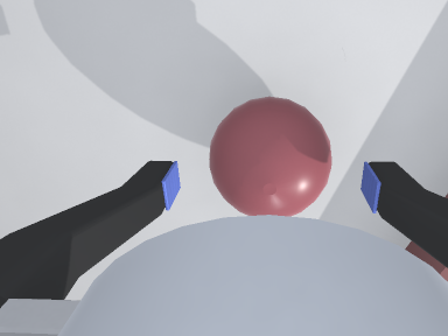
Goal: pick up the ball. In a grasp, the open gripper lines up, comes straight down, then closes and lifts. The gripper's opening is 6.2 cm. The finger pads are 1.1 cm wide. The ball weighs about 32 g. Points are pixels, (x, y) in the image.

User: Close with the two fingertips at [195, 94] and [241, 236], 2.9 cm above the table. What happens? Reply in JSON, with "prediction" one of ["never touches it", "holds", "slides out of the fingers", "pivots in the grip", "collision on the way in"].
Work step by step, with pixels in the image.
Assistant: Way in: clear.
The fingers overlap it by 1.4 cm from their tips.
They meet a corner or a slope.
That's too steep for friction to hold.
Answer: {"prediction": "slides out of the fingers"}
